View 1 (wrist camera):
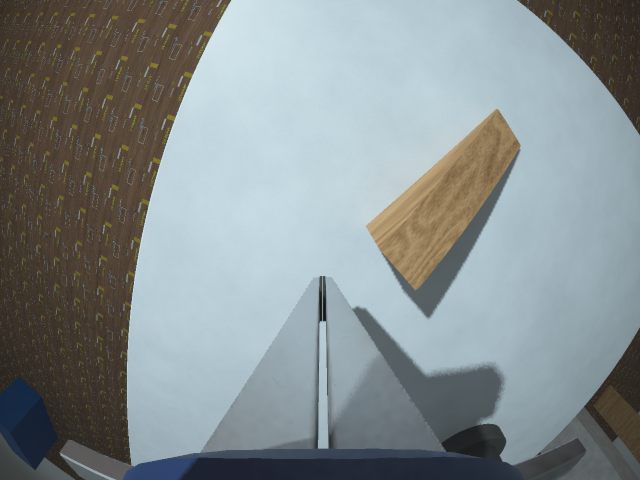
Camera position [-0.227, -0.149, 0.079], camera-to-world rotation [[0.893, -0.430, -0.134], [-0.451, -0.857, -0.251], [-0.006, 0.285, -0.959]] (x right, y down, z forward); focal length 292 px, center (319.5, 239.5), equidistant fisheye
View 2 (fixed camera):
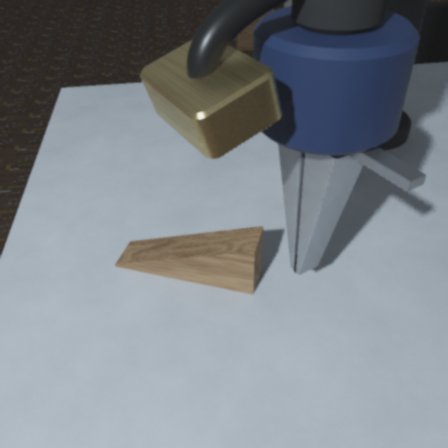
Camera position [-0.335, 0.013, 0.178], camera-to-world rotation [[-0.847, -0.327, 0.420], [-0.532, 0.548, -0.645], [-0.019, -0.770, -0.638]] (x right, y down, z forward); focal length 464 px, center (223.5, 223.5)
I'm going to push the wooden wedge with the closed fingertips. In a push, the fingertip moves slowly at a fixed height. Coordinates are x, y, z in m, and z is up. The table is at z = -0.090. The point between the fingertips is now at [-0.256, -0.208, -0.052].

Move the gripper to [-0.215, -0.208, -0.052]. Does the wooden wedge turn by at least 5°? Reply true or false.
false

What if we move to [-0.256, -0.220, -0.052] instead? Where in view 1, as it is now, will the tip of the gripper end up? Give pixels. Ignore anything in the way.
[333, 309]

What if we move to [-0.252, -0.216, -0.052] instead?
[337, 299]

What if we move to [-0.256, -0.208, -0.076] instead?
[322, 272]
